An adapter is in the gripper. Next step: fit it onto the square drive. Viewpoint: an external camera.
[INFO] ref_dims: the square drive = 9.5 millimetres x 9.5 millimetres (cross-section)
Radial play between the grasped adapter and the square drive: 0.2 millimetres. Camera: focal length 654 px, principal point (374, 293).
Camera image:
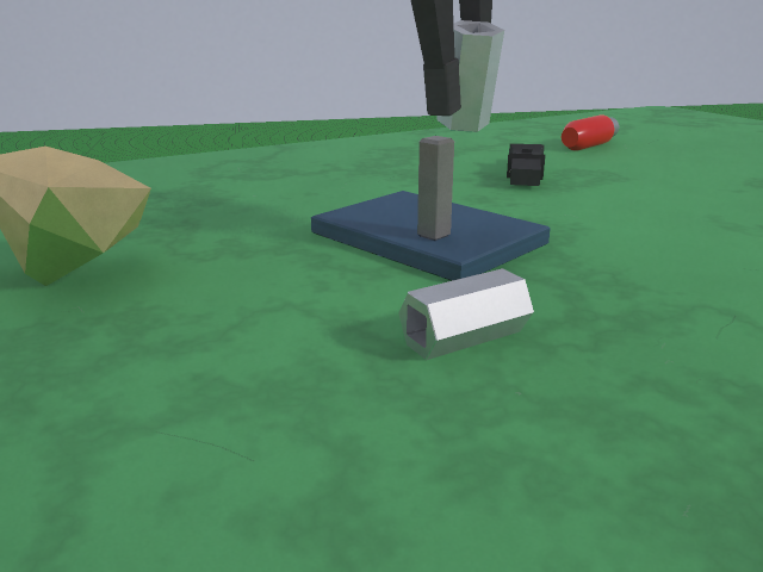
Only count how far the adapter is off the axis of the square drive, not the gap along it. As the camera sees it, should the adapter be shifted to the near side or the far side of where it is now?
the near side

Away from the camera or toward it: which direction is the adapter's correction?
Toward the camera.

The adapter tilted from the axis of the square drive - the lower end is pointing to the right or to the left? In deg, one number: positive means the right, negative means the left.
-4.9

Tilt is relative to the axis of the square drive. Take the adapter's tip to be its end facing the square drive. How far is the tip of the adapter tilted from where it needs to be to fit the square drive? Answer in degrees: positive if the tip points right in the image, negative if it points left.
-4.9°

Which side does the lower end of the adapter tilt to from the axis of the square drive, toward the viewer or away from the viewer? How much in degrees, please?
12.9° away

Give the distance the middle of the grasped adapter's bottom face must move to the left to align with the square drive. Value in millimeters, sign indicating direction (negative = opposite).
9.3

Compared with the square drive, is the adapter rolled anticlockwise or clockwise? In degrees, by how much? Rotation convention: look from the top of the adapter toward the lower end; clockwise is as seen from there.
18.0° clockwise

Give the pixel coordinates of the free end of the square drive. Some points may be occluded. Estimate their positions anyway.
(437, 138)

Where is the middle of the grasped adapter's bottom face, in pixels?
(462, 122)

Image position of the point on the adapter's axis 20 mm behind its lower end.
(470, 69)

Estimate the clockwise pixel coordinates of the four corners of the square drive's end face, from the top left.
(421, 138), (435, 135), (452, 137), (438, 141)

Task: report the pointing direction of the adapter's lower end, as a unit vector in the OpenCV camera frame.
[-0.05, 0.79, 0.61]

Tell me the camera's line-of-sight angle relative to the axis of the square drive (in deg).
79.4

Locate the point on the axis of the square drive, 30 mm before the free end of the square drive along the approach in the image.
(439, 50)

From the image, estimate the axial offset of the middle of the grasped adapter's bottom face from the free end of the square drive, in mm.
3.7

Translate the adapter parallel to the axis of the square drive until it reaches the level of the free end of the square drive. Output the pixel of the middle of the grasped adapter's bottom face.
(462, 132)

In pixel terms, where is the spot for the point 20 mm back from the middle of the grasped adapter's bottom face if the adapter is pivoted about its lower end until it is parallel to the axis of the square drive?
(465, 66)
